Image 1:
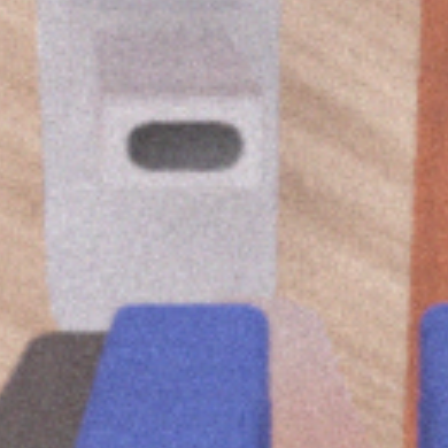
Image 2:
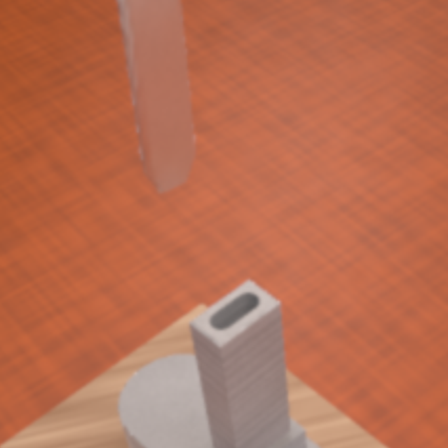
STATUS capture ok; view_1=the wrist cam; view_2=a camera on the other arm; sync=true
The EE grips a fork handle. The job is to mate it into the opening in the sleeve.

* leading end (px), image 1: (257, 307)
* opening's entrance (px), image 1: (185, 146)
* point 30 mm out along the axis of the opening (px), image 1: (216, 239)
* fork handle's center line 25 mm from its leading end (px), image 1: (288, 415)
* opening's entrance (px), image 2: (234, 310)
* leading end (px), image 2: (172, 184)
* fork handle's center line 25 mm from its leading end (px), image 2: (152, 25)
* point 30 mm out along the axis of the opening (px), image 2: (214, 162)
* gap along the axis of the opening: 24.8 mm
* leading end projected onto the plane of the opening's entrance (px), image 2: (194, 302)
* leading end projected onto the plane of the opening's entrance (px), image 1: (226, 221)
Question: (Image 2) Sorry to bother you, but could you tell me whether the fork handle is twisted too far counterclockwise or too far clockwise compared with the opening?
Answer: Clockwise
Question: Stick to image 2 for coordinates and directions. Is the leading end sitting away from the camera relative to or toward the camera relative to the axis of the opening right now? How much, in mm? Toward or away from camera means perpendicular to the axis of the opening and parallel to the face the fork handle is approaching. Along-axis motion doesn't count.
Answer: away, 3.2 mm
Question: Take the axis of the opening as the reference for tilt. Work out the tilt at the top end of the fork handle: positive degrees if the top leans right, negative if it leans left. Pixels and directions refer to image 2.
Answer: +2.6°
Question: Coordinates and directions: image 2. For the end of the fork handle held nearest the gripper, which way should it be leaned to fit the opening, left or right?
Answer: left
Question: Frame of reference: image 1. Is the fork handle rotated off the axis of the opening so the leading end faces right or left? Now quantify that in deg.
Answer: right, 1.8 degrees
